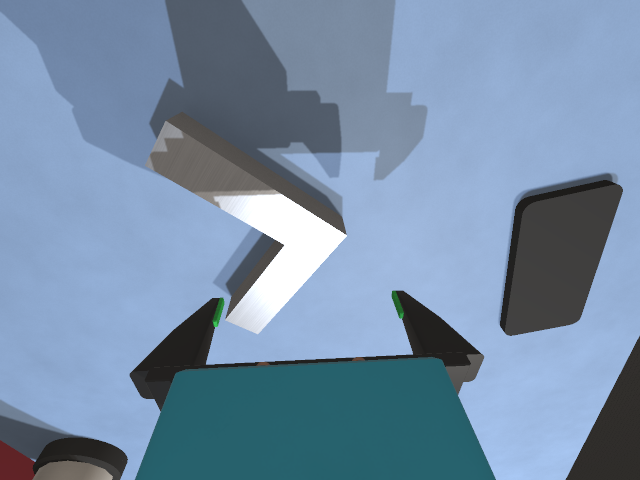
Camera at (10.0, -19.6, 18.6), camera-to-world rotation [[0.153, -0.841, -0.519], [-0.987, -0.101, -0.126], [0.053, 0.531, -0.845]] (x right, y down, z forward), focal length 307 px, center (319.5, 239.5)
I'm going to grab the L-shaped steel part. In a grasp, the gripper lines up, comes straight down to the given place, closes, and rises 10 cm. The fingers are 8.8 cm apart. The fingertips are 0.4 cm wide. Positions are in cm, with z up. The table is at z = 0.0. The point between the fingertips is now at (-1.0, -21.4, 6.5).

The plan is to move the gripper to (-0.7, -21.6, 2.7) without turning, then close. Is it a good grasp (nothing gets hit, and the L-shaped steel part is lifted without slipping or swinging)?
No.
